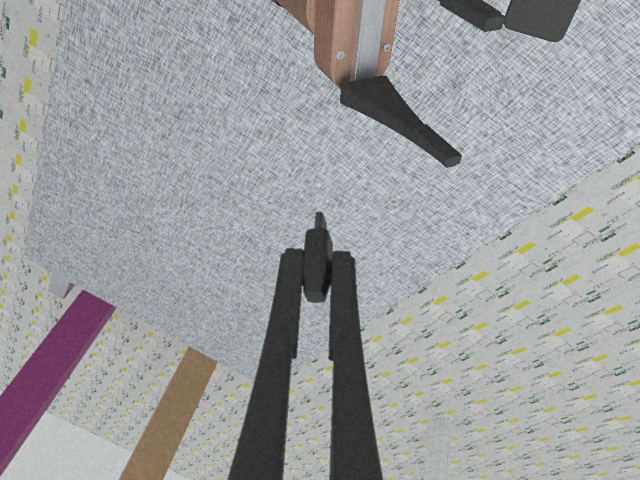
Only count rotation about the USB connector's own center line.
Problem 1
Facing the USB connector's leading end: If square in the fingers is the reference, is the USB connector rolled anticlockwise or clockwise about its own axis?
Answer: clockwise

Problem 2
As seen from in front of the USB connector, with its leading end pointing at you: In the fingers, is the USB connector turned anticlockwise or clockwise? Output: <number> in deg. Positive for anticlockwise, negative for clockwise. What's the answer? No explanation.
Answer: -13
